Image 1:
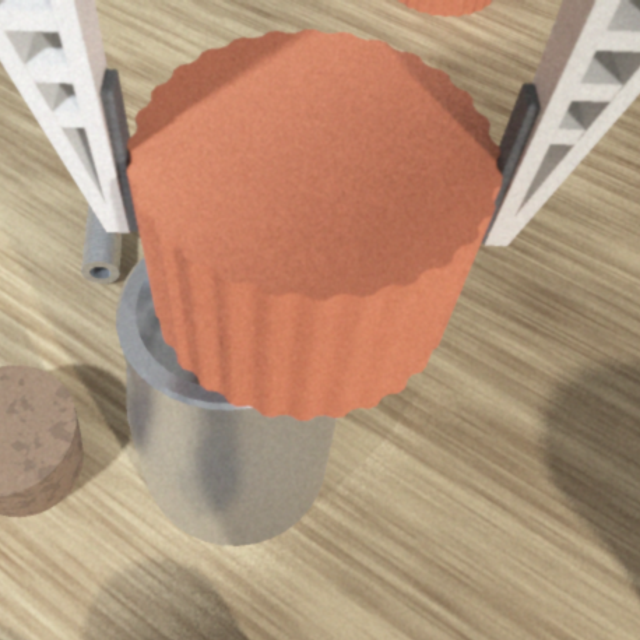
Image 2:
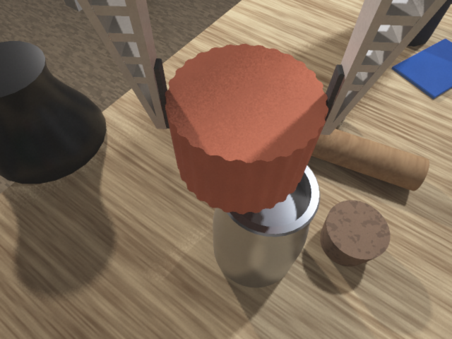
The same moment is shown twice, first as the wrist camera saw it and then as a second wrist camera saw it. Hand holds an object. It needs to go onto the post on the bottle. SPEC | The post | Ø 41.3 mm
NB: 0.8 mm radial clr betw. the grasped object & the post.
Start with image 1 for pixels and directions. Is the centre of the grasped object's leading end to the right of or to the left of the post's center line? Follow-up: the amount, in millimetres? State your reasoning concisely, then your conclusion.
Bottom at (300, 287), post at (228, 306)
Gap along the axis ≈ 14.0 mm
Pushed straight on, it lands at (296, 332)
Its miss has a component of 68.7 px right
Scale that way ≈ 5.5 px/mm
Offset = 68.7 / 5.5 = 12.5 mm
Answer: 12.5 mm right

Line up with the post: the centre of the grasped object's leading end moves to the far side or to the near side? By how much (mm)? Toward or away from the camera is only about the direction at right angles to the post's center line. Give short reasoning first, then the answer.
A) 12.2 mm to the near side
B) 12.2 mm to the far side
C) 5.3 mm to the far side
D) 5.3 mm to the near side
Image 1: bottom at (300, 287), post at (228, 306)
Image 2: bottom at (240, 155), post at (269, 187)
Let g be the gap along the axis, d the offset away from image 1's camera, and s the offset to the right in image 1
s ≈ 12.5 mm
In image 1 it looks 2.5 mm out along the axis: 0.56 g + 0.83 d - 0.07 s = 2.5
In image 2 it looks 8.5 mm out along the axis: 0.51 g - 0.83 d - 0.24 s = 8.5
Solving: g = 13.9 mm, d = -5.3 mm
Answer: C
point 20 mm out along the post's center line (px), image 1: (224, 237)
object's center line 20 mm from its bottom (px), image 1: (308, 205)
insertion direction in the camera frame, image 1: [-0.02, 0.54, 0.84]
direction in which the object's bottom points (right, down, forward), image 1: [-0.02, 0.54, 0.84]
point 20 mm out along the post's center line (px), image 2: (277, 159)
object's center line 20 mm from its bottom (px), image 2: (244, 120)
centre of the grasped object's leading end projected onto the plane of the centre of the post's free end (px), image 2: (238, 175)
